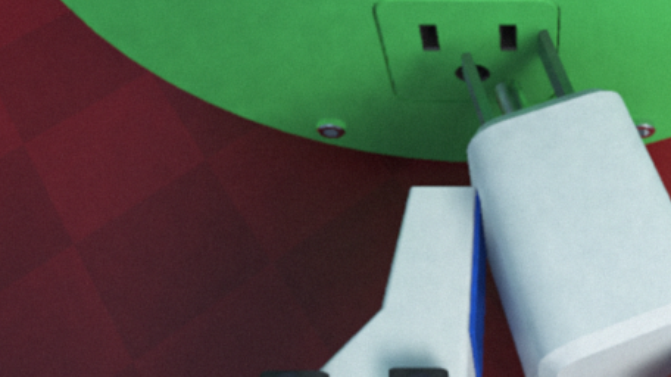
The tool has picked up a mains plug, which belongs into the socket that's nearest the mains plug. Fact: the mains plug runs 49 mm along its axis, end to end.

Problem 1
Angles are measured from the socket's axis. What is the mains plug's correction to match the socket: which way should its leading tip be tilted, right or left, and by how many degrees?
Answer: Right, 20 degrees

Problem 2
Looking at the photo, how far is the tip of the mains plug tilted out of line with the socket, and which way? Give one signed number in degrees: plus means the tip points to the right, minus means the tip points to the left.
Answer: -20°

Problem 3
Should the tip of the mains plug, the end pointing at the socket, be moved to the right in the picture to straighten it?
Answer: Yes

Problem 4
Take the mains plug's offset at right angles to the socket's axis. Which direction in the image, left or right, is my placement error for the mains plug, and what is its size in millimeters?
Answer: Right, 5.7 mm

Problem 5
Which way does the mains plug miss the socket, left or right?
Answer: right
